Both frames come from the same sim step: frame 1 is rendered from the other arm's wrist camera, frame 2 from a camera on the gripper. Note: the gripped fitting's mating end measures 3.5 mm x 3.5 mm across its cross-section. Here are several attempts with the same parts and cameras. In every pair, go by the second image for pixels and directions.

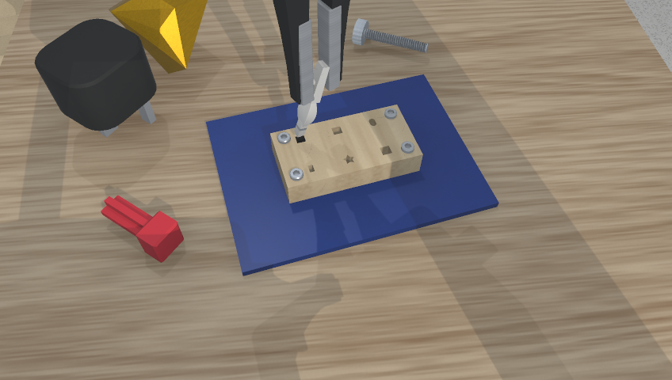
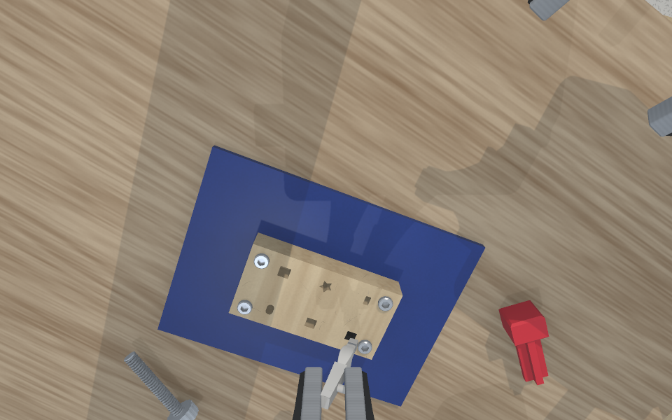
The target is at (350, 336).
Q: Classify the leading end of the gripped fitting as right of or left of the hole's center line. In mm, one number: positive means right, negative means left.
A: +1.6

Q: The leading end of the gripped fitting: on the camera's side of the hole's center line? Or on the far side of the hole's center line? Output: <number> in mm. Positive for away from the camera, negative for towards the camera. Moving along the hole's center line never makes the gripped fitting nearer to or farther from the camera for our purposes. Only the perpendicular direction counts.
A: -0.5

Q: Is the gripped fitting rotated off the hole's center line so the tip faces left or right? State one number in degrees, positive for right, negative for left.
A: +16
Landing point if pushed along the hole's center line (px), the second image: (354, 335)

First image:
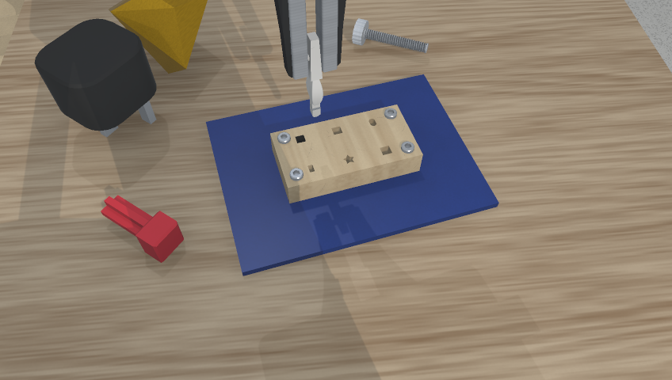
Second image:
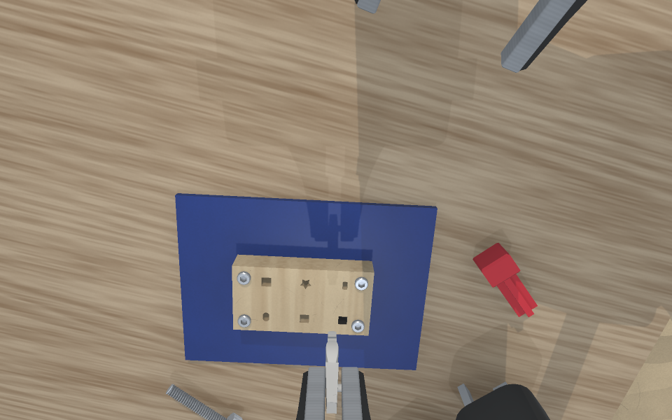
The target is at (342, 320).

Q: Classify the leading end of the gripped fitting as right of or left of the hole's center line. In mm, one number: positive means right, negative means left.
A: -4.8

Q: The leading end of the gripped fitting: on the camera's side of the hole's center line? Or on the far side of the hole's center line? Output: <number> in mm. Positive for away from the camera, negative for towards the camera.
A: -8.8

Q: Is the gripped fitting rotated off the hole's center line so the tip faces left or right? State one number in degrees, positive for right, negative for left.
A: 0
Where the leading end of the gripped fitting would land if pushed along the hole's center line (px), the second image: (332, 304)

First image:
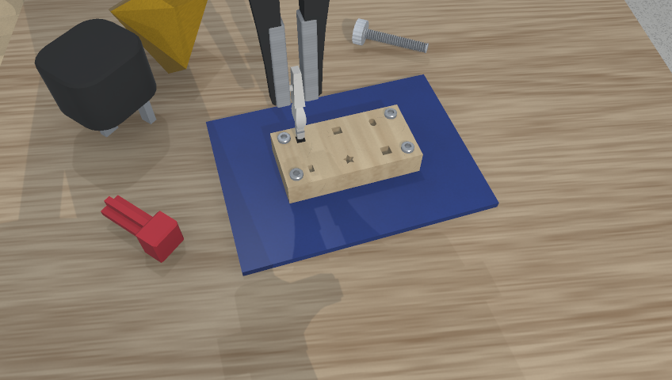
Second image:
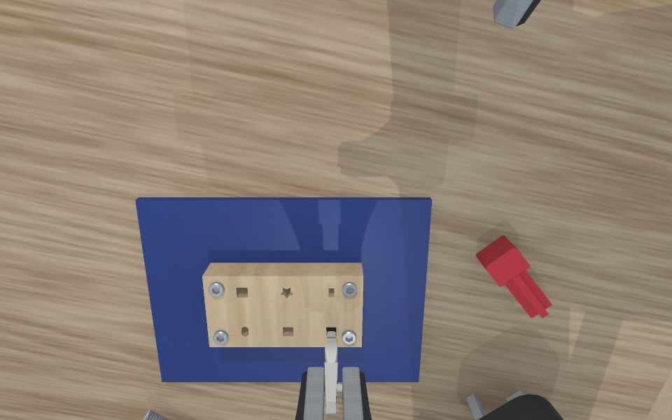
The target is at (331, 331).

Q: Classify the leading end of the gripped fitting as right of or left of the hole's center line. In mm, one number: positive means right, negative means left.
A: 0.0

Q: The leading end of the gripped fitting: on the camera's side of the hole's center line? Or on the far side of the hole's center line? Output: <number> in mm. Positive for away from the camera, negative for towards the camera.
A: 0.0

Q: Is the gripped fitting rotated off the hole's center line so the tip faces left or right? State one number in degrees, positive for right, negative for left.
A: 0
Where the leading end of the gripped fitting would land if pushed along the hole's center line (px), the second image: (331, 331)

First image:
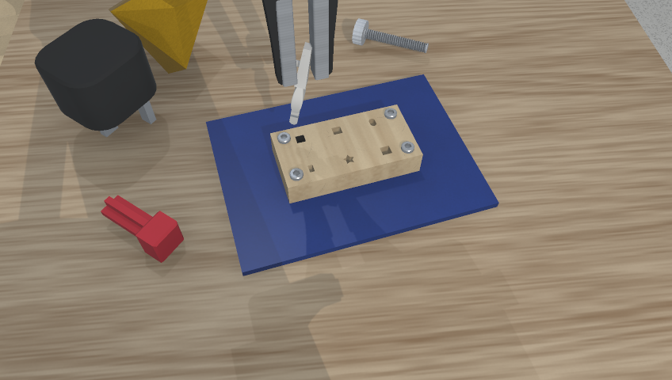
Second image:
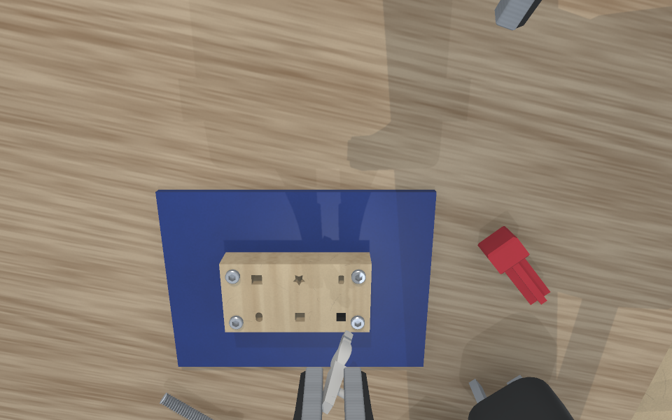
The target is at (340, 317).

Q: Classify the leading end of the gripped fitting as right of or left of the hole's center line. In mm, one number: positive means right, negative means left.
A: +2.9

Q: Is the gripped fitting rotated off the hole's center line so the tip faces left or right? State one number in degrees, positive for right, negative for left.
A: +12
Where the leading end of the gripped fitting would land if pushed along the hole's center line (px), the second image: (347, 317)

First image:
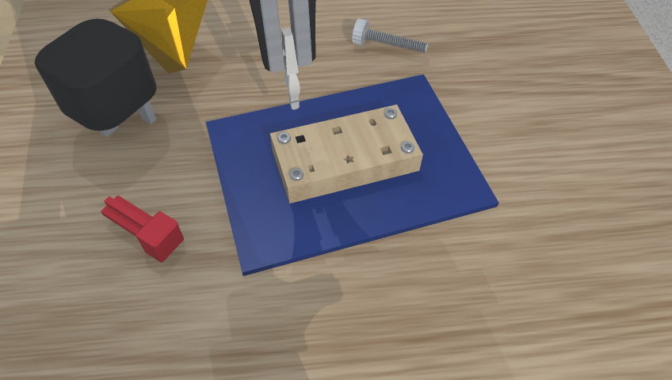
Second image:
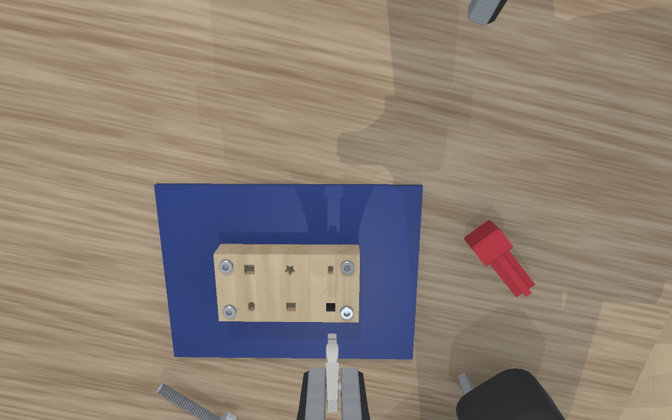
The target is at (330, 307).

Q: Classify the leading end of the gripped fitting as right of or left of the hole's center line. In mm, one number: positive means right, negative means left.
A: +1.1

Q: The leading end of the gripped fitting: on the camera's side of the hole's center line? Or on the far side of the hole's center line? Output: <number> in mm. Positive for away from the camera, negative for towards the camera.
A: +2.7

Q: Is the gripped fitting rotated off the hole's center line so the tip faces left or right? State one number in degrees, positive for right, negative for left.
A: -1
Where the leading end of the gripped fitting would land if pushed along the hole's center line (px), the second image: (332, 312)
